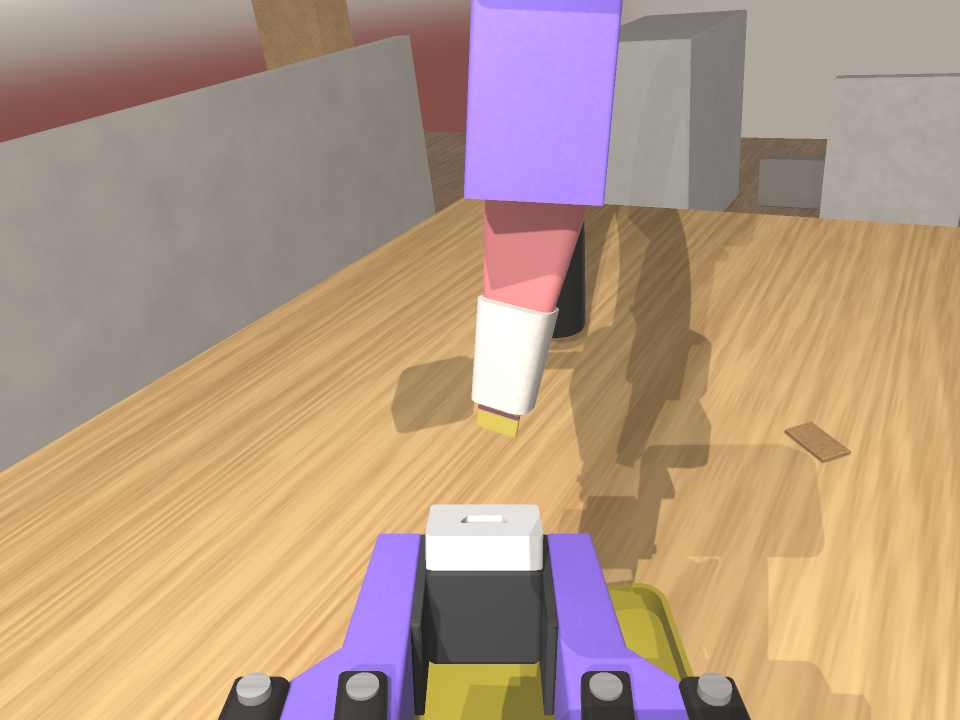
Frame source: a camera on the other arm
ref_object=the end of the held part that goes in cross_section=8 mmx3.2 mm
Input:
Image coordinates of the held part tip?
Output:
(498, 429)
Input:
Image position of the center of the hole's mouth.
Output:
(484, 519)
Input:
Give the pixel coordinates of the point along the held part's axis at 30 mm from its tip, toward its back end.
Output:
(524, 264)
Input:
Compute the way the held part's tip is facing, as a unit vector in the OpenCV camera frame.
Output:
[-0.14, 0.94, 0.31]
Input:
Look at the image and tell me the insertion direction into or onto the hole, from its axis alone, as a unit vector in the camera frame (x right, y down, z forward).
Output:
[0.00, 0.99, 0.17]
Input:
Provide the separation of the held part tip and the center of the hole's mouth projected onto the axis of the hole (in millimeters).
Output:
16 mm
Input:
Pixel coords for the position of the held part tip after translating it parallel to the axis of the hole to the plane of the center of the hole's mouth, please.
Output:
(498, 514)
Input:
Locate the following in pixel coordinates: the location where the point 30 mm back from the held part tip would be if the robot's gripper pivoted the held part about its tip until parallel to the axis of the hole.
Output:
(499, 259)
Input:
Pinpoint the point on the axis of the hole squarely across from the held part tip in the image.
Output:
(484, 432)
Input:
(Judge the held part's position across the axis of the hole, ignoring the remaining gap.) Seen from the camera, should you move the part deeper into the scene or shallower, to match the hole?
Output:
Shallower
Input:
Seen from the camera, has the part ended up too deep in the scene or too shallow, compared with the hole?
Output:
Too deep
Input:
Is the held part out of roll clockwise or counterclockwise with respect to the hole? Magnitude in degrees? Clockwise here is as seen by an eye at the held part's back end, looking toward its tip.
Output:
Clockwise, 26°
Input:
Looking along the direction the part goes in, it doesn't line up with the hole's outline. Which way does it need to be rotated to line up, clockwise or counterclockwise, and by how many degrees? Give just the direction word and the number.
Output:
counterclockwise 26
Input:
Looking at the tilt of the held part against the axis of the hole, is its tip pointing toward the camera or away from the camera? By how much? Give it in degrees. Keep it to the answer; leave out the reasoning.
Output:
Away, 9°
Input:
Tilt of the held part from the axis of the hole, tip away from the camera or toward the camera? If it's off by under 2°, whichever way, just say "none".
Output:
Away
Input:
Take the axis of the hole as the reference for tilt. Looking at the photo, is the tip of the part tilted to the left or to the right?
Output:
To the left.
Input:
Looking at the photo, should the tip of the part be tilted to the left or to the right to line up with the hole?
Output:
To the right.
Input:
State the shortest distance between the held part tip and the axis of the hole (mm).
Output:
4 mm
